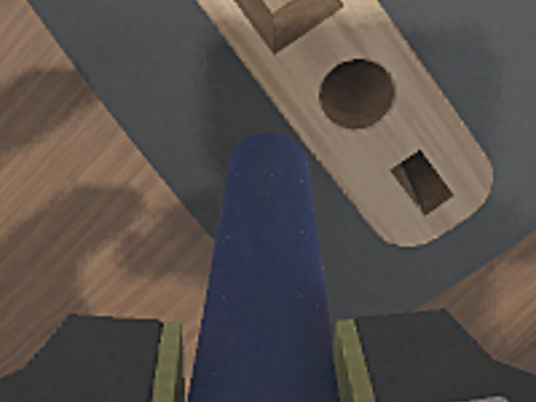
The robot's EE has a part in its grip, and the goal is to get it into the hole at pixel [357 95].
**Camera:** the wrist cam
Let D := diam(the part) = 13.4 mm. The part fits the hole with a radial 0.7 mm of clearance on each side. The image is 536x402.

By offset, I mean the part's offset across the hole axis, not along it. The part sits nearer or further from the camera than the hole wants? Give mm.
Further, 3 mm.
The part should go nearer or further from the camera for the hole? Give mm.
Nearer, 3 mm.
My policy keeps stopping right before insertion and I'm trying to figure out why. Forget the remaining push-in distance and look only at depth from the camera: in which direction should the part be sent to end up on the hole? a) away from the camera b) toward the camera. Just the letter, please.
b
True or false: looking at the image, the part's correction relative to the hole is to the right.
True
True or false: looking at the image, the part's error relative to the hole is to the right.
False
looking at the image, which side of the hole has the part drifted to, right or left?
left
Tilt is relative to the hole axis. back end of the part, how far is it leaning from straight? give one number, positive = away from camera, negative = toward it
-3.2°
